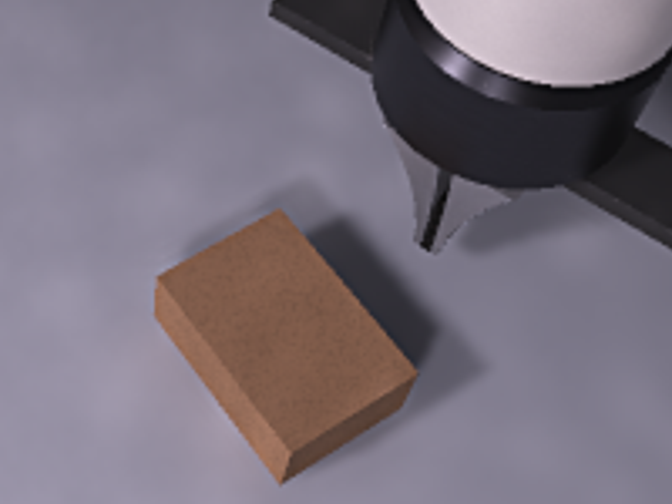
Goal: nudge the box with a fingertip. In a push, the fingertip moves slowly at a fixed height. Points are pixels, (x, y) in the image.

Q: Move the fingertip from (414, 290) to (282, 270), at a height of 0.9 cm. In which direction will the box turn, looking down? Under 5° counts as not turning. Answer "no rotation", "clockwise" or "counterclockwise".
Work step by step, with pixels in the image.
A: In the image, it goes mostly left.
The center of mass is at (280, 343).
The push's line passes above the center of mass.
Pushing left, above the center of mass, turns it counterclockwise.
Answer: counterclockwise
